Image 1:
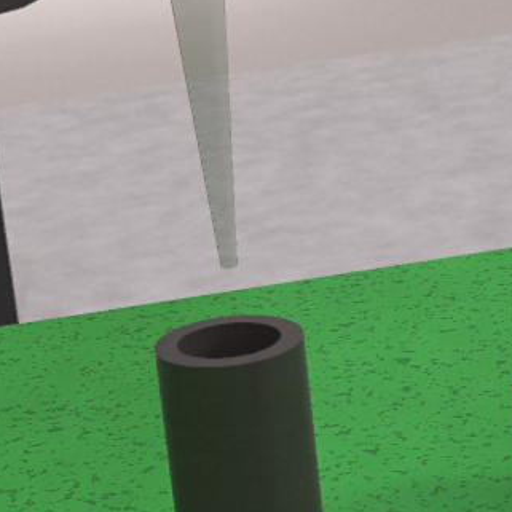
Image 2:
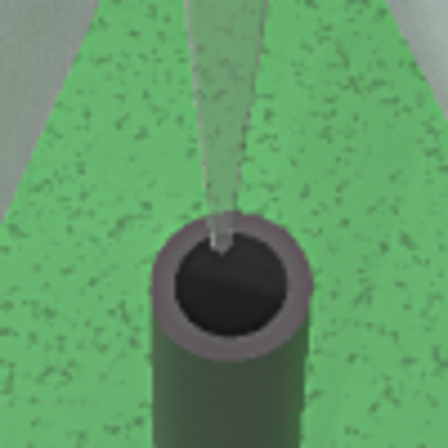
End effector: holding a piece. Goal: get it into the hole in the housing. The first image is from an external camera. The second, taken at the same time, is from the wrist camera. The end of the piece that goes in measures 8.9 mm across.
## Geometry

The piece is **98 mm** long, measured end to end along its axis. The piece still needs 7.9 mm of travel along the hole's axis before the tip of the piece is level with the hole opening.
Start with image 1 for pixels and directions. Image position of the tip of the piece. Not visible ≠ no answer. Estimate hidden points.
(229,266)
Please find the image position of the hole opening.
(228,340)
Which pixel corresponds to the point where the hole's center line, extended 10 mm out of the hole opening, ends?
(218,249)
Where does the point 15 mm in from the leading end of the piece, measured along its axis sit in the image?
(212,127)
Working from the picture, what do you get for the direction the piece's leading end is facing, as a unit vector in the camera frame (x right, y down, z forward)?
[0.12, 0.95, 0.29]
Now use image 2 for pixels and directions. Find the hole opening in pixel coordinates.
(231,284)
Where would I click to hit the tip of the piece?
(220,243)
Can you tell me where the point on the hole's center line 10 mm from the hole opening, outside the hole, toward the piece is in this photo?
(232,232)
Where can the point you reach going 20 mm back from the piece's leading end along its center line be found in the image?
(223,129)
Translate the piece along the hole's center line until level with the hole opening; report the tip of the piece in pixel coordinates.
(220,284)
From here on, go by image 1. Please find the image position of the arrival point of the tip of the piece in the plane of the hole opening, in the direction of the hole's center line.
(237,337)
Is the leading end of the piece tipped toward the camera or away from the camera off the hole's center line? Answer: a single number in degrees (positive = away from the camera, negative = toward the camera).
0.1
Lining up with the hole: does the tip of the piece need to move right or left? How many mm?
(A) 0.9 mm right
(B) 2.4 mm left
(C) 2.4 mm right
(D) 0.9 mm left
D
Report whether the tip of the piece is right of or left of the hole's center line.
Right
